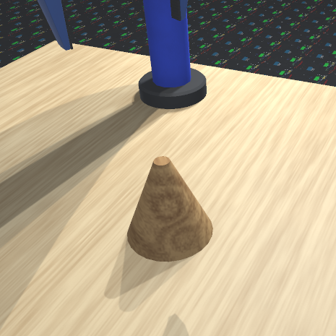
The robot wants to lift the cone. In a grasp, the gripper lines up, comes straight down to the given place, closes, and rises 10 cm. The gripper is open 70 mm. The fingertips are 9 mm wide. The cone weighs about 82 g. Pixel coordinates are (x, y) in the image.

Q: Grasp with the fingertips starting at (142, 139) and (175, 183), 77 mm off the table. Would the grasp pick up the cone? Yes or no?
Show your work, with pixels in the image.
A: Way in: clear.
Between the pads: nothing. They close 2 mm short of it.
Answer: No
